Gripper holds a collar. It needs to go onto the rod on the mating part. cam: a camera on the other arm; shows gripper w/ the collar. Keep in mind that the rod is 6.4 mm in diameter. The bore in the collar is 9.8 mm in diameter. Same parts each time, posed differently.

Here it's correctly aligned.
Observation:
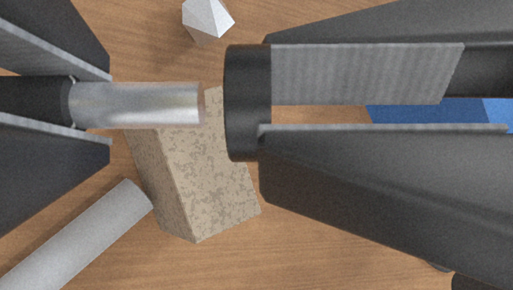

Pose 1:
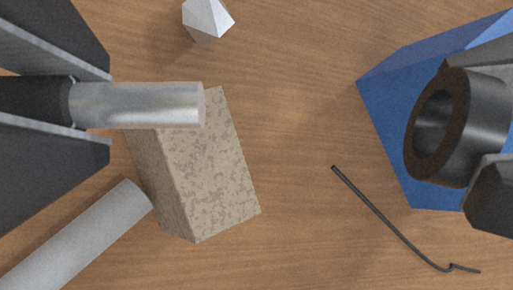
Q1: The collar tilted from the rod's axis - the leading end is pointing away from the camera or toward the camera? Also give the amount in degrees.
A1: 4.4° toward
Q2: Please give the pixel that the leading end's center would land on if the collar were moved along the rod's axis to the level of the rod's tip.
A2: [202, 125]

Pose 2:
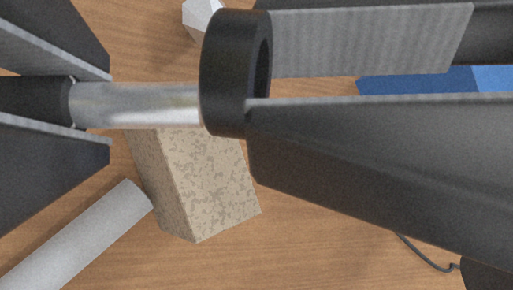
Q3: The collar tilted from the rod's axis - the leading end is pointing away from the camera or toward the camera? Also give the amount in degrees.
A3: 8.6° away
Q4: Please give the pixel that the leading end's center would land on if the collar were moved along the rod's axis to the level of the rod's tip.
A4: [196, 74]

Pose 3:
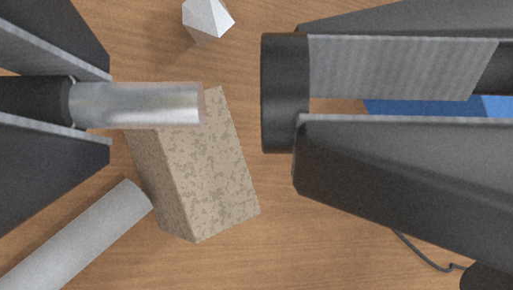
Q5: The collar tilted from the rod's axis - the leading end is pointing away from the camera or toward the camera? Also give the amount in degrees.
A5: 0.0°
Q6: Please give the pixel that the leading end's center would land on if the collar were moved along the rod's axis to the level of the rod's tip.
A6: [200, 95]

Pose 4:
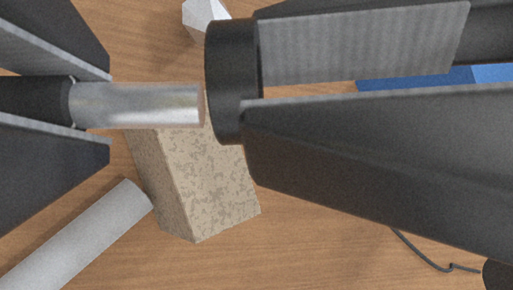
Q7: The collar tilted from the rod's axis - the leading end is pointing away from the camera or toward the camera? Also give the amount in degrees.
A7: 1.9° away
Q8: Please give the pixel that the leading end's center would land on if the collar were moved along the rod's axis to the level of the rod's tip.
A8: [197, 85]

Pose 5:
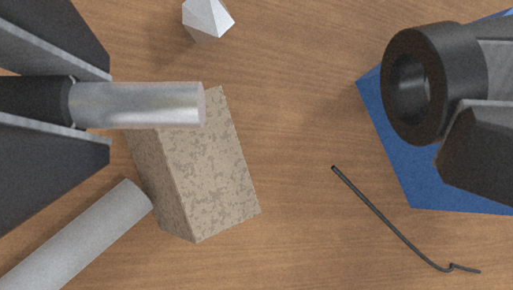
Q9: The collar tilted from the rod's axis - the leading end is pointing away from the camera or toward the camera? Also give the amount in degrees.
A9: 12.8° toward
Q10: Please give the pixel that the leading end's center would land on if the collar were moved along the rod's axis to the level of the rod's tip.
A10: [201, 91]

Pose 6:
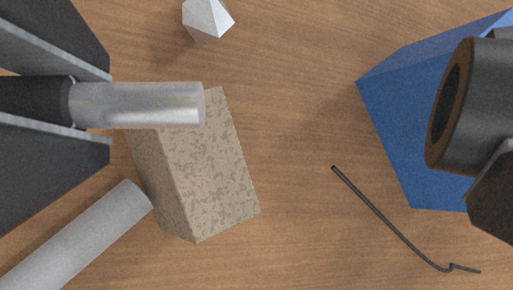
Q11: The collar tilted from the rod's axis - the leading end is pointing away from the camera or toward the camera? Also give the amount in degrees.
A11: 12.2° away
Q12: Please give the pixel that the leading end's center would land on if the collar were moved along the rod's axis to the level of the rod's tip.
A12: [192, 106]

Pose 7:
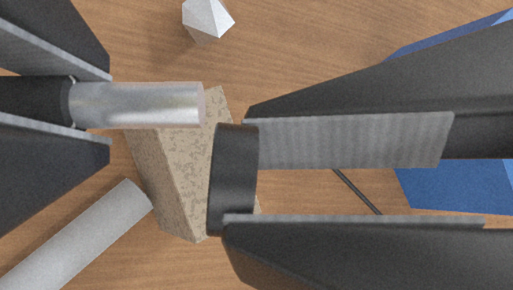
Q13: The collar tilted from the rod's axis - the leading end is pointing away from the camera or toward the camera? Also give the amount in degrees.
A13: 6.5° toward
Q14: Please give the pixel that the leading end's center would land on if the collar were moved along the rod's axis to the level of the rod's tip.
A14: [201, 179]
